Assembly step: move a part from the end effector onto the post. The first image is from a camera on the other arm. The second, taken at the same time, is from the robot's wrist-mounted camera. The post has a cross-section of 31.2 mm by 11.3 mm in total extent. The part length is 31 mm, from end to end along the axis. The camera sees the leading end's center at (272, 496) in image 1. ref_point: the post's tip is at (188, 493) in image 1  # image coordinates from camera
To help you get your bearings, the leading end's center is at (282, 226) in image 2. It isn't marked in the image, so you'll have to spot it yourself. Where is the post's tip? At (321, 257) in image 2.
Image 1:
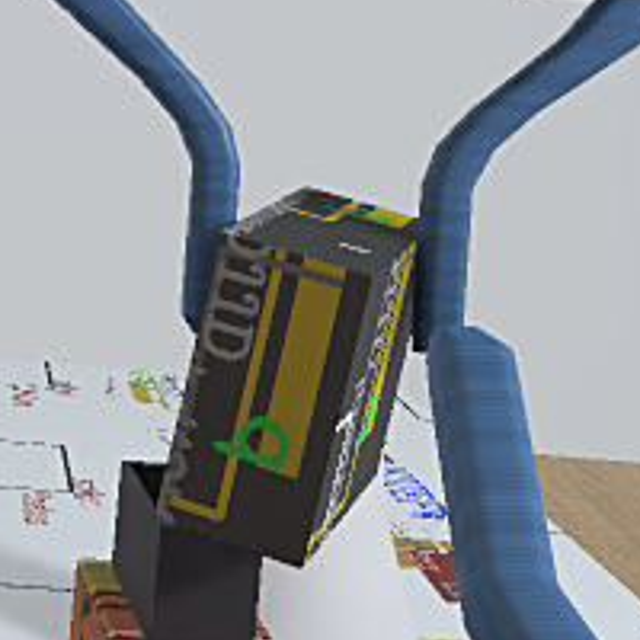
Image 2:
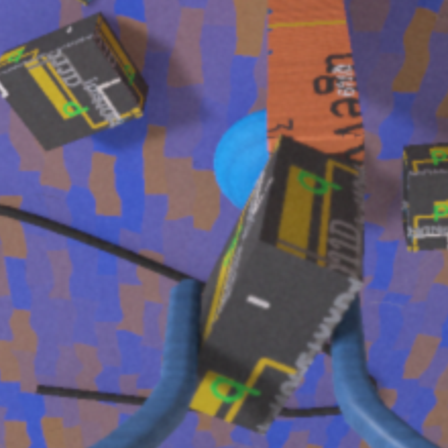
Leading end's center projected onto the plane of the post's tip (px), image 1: (269, 523)
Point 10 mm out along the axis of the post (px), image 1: (196, 405)
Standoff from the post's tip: 2.9 mm

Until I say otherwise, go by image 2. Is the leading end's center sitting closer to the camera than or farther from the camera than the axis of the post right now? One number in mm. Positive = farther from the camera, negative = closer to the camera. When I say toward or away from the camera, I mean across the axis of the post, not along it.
-11.5

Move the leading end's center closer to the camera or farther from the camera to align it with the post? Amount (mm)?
11.5 mm farther
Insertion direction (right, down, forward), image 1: [-0.09, 1.00, -0.03]

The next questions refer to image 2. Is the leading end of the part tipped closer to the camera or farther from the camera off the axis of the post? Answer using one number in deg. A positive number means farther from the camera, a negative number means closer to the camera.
8

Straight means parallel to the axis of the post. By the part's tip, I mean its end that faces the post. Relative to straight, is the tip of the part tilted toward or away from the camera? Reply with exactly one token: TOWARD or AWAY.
AWAY
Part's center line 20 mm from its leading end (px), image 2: (269, 298)
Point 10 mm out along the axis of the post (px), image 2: (324, 296)

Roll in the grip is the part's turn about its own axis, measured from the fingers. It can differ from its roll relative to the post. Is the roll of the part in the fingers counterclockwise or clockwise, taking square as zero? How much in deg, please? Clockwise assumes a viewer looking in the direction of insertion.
23 degrees clockwise

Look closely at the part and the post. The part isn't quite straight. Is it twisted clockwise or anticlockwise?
clockwise

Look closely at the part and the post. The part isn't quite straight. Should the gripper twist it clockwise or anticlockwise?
anticlockwise
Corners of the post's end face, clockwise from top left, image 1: (121, 460), (212, 466), (264, 532), (160, 525)
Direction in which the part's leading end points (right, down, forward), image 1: [-0.22, 0.97, 0.10]
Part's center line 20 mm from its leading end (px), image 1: (313, 321)
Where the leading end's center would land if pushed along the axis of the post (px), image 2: (282, 215)

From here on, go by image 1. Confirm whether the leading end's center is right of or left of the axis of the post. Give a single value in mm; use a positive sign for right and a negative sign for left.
9.3

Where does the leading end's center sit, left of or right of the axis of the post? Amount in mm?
9.3 mm right

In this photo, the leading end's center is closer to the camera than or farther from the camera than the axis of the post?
Closer

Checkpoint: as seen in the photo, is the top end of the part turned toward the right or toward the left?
right

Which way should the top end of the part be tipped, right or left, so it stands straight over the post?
It should be tipped left.
